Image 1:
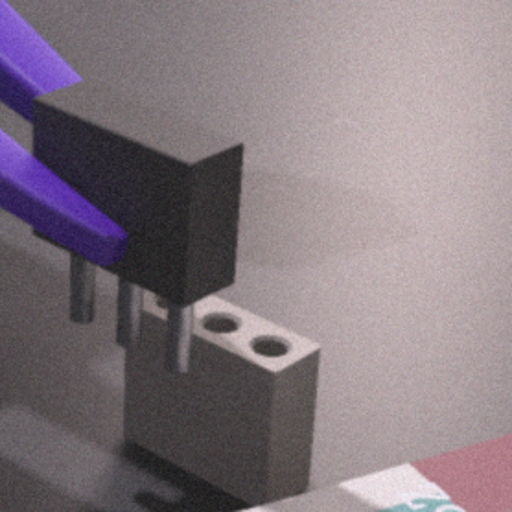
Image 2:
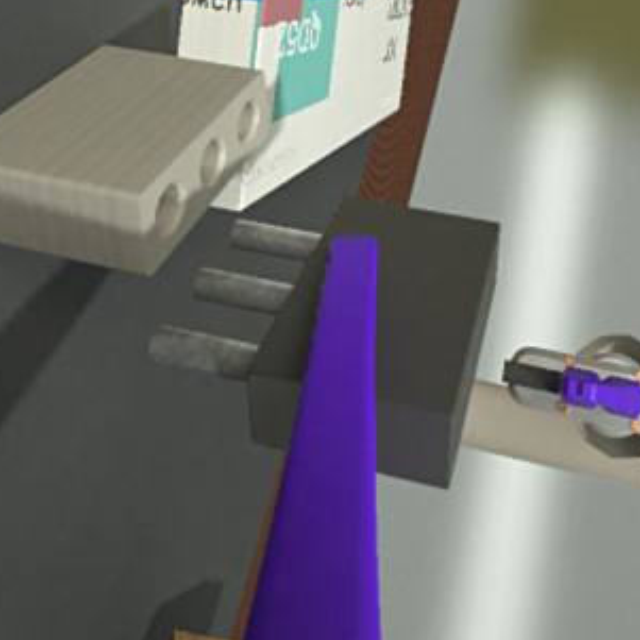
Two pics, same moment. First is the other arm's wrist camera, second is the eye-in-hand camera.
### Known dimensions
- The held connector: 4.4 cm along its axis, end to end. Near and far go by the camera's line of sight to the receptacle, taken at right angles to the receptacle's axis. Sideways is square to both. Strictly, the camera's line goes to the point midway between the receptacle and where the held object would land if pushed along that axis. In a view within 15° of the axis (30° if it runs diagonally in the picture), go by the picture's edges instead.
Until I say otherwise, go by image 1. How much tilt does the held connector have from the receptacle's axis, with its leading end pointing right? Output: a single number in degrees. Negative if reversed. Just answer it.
-0.8
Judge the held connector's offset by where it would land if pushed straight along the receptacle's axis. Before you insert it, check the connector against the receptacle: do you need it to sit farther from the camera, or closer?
Farther
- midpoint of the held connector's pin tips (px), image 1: [128, 341]
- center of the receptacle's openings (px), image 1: [221, 322]
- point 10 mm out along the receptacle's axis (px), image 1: [223, 275]
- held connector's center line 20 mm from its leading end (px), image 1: [132, 243]
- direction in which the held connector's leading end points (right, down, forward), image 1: [-0.06, 0.86, 0.51]
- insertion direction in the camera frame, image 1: [-0.05, 0.86, 0.51]
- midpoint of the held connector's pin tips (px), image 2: [200, 283]
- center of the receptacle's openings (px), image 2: [213, 161]
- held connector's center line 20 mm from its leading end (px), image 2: [323, 308]
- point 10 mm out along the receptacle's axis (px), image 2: [273, 172]
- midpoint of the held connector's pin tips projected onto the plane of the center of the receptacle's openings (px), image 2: [198, 282]
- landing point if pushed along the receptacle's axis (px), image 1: [128, 343]
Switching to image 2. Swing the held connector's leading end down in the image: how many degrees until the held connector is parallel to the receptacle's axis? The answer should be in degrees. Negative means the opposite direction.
-0.8
